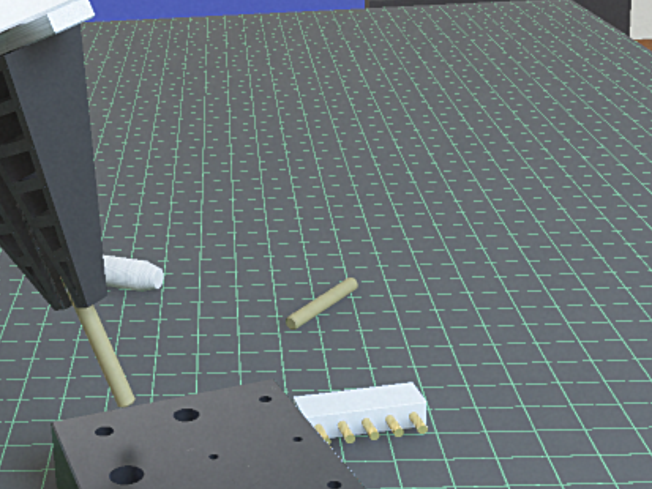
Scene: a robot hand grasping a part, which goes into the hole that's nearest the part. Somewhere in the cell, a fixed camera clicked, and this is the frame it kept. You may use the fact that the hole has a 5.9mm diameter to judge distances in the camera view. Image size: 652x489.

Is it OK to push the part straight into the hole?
No. Swing the part's upper end 19° to the right and 10° nearer to the camera, pivoting on its leading end. Shift the part 7.4 mm to the left and 0.9 mm nearer to the camera. Then push it straight in.
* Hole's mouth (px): (104, 431)
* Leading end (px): (127, 404)
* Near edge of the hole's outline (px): (104, 436)
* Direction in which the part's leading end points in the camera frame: [0.39, 0.91, 0.11]
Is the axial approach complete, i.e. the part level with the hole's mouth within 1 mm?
No
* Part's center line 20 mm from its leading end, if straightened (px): (122, 343)
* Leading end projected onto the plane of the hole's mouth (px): (128, 427)
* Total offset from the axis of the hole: 7.5 mm
